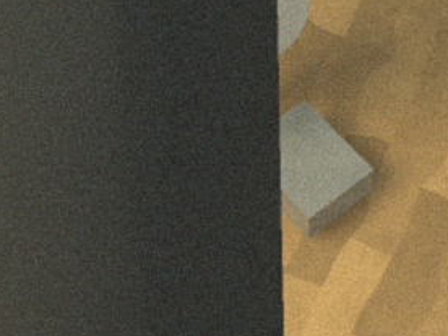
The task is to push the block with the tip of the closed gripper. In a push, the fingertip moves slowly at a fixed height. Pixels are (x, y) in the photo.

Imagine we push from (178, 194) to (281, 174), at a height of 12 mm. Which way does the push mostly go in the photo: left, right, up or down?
right

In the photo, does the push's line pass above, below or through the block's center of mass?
Through it

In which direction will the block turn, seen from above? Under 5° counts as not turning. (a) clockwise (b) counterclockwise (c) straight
c
